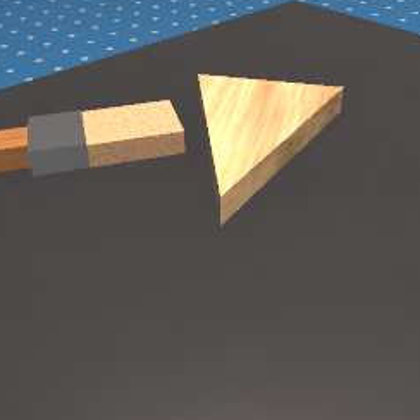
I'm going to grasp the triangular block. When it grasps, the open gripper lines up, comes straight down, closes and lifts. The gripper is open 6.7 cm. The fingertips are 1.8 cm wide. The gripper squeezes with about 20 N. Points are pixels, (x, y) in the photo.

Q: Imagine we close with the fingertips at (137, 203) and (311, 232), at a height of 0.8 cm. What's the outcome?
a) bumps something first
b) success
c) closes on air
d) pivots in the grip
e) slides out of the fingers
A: b
